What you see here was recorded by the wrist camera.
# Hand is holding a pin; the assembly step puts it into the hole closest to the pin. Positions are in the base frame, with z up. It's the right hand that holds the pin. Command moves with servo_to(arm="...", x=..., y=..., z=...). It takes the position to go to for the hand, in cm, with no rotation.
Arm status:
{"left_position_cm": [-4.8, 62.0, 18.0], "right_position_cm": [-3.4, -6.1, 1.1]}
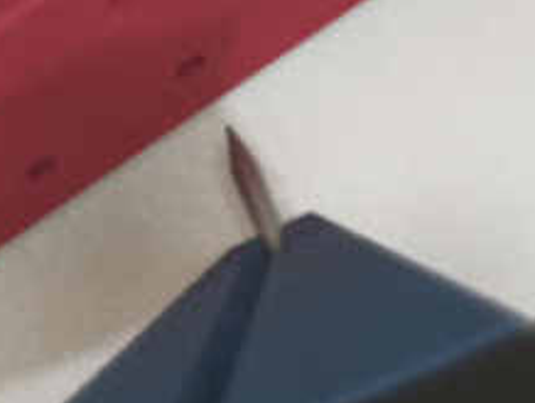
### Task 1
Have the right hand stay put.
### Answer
servo_to(arm="right", x=-3.4, y=-6.1, z=1.1)
